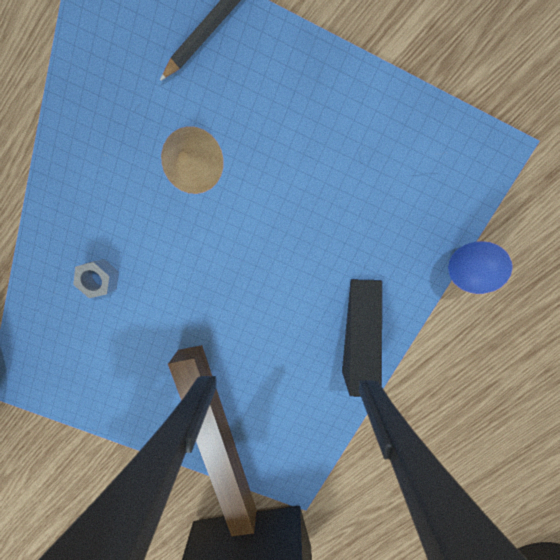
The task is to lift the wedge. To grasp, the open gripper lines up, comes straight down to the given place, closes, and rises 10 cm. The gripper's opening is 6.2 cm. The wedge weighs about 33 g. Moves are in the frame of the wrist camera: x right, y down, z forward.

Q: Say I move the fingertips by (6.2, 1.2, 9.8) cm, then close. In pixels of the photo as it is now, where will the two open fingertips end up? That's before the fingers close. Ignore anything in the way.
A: (323, 352) and (403, 354)

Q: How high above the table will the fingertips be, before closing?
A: 1.7 cm

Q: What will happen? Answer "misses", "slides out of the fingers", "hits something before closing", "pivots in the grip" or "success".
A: success

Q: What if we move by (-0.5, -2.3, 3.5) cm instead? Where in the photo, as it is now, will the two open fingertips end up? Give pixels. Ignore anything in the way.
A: (221, 318) and (333, 320)

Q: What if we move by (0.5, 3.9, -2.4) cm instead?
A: (217, 513) and (393, 520)

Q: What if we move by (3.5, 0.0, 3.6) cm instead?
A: (293, 358) and (404, 361)

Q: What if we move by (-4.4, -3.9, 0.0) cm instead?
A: (115, 293) and (256, 296)
